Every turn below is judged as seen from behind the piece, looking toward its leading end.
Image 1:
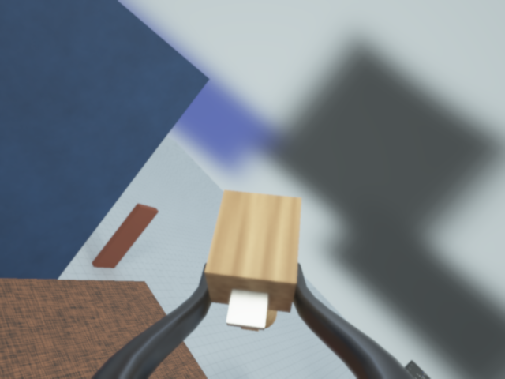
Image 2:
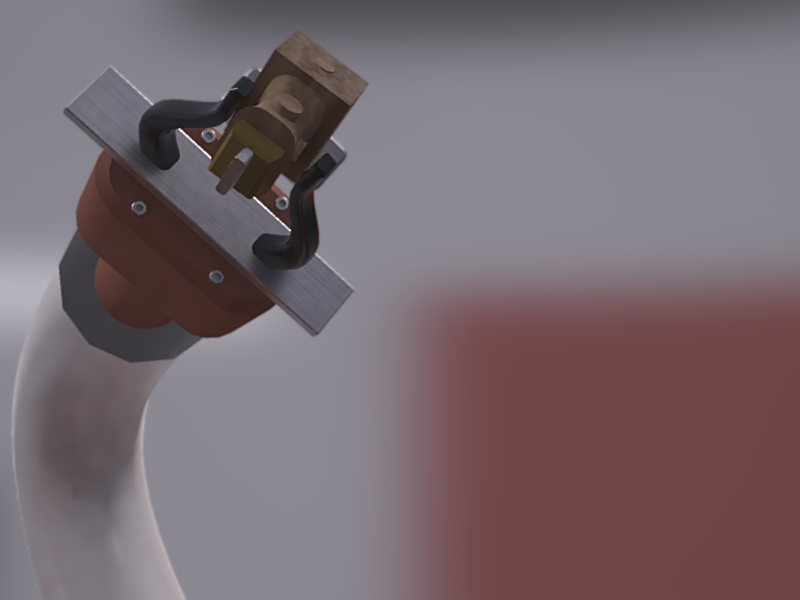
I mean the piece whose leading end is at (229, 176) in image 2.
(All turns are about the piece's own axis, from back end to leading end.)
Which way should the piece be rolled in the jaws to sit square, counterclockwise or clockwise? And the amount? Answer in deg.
8° counterclockwise
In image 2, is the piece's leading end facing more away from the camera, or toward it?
Toward
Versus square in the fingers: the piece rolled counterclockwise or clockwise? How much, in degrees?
8° clockwise
